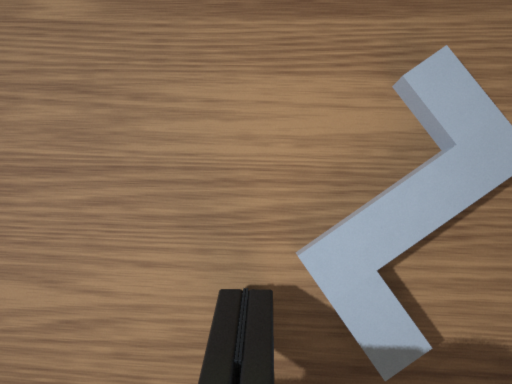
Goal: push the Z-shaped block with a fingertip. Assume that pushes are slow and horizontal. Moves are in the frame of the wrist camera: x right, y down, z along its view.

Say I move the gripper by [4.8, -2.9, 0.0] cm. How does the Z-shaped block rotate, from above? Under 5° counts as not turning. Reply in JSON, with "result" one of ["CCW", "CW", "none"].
{"result": "none"}
